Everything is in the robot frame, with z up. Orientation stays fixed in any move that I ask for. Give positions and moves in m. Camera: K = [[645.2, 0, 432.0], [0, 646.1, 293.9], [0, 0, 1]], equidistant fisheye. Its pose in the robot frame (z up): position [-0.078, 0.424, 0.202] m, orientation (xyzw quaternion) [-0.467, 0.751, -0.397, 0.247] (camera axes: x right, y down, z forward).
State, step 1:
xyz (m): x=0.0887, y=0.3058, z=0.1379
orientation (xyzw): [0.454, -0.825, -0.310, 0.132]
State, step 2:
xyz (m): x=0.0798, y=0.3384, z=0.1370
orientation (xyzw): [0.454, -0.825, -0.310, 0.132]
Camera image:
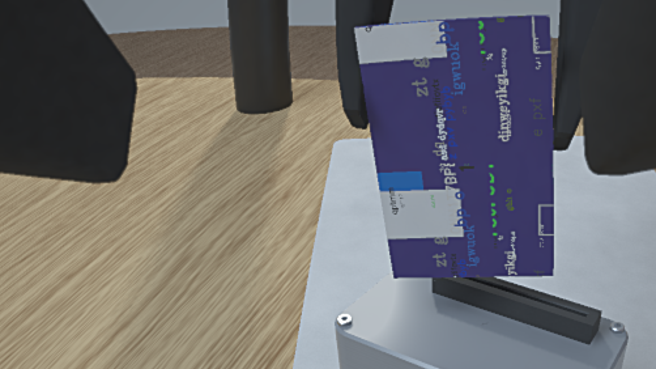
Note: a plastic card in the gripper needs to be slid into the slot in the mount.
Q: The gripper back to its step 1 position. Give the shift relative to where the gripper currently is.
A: x=0.0089, y=-0.0326, z=0.0009
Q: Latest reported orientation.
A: [0.454, -0.825, -0.310, 0.132]
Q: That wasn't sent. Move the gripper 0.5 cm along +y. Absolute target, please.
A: x=0.0798, y=0.3434, z=0.1370
